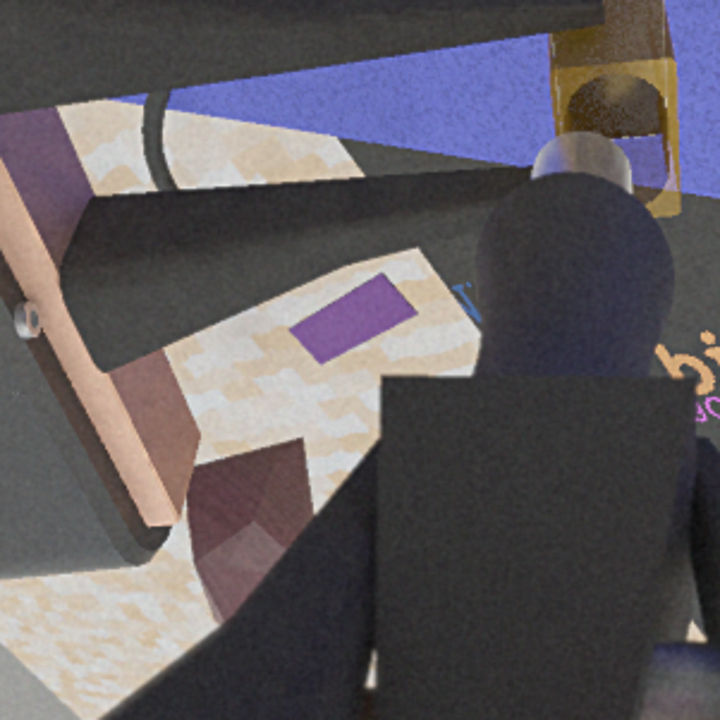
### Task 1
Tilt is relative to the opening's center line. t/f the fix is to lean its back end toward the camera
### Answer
false

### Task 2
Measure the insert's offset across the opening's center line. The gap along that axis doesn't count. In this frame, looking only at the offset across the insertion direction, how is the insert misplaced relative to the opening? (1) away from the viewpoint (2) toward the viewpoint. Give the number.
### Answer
1

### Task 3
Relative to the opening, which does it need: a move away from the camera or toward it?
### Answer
toward

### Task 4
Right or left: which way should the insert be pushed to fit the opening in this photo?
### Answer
It should be pushed to the right.

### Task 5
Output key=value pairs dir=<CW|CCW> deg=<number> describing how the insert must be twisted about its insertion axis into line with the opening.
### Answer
dir=CCW deg=2

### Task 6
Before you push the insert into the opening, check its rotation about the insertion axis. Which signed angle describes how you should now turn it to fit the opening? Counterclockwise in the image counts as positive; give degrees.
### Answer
+2°

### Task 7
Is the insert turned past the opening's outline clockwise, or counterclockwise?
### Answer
clockwise

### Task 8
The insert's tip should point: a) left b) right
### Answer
a

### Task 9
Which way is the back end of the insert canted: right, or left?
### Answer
It's canted left.

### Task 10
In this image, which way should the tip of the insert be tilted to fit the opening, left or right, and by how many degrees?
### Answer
Left, 5 degrees

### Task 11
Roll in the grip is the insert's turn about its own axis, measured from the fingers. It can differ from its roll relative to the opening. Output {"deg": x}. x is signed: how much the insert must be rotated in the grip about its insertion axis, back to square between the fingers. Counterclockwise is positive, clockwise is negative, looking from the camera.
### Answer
{"deg": -5}

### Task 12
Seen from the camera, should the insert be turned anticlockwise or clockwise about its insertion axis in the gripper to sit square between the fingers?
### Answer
Clockwise

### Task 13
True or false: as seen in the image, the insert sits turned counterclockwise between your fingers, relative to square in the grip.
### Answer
True
